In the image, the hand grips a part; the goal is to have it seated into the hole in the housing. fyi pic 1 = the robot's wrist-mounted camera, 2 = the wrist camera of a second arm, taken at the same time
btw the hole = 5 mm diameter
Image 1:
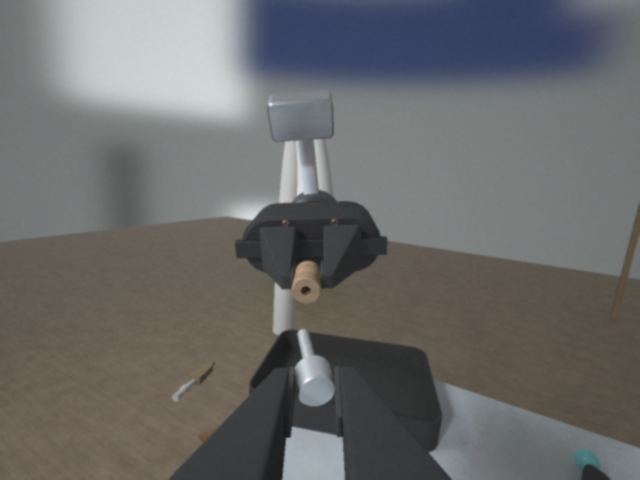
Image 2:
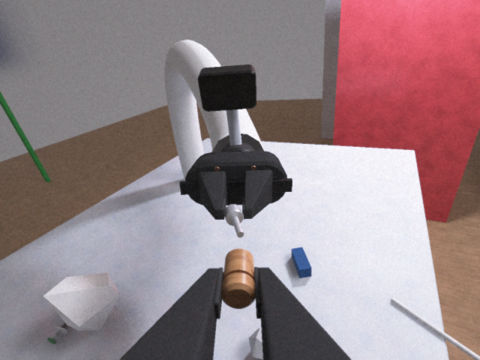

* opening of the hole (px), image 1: [306, 291]
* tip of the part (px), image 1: [303, 333]
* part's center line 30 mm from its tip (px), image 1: [316, 387]
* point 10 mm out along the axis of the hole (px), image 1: [304, 301]
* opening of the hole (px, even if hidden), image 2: [239, 259]
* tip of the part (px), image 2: [240, 234]
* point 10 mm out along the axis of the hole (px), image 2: [239, 247]
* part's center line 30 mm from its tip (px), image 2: [232, 213]
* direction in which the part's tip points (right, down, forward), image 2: [0.19, 0.33, -0.93]
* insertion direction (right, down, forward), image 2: [-0.02, 0.37, -0.93]
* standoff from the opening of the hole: 29.0 mm
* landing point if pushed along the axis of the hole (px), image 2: [239, 267]
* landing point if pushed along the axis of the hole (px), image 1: [306, 300]
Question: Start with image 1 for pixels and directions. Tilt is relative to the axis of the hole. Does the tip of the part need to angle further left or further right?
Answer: Further right
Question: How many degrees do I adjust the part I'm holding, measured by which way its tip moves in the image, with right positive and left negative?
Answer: 12°
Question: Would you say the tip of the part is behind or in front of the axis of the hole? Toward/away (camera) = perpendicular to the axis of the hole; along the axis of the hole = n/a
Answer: behind
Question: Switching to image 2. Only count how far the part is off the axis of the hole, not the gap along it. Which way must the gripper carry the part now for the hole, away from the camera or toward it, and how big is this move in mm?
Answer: Toward the camera, 5.0 mm.
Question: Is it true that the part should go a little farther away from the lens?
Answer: No
